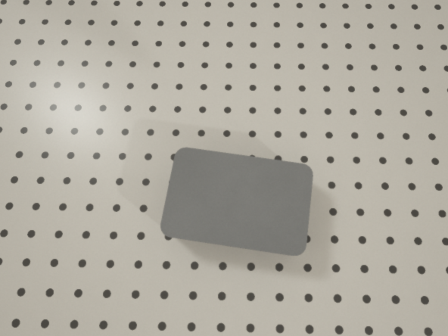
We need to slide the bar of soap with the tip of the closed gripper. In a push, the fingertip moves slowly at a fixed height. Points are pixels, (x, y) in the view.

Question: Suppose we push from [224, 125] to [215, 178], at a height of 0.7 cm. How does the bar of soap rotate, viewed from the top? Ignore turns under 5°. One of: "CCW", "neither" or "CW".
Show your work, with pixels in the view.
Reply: In the view, it goes mostly down.
The center of mass is at [238, 202].
The push's line passes left of the center of mass.
Pushing down, left of the center of mass, turns it counterclockwise.
Answer: CCW
